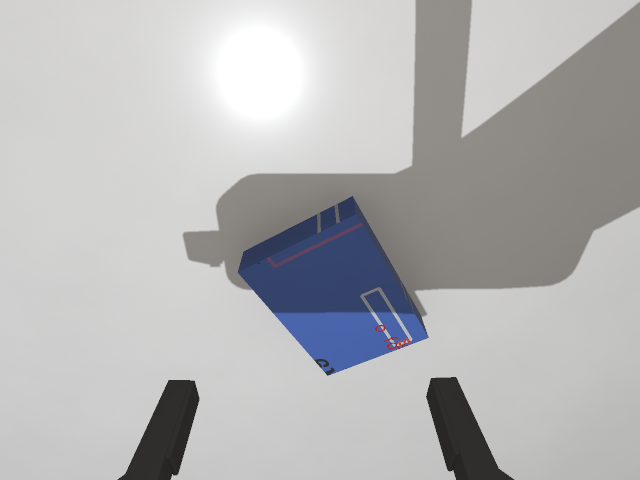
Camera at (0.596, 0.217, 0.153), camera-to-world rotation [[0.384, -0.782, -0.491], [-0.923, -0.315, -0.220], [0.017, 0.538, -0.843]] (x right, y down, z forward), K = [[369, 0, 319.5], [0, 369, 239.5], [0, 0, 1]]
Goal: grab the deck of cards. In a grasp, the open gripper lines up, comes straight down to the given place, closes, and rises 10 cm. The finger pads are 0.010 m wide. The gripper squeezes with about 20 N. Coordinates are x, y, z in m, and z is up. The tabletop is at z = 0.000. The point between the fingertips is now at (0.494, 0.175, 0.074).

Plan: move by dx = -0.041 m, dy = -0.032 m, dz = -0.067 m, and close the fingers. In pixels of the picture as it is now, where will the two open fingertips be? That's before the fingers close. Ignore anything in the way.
(269, 339) and (407, 338)

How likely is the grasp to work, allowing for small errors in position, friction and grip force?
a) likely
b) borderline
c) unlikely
c
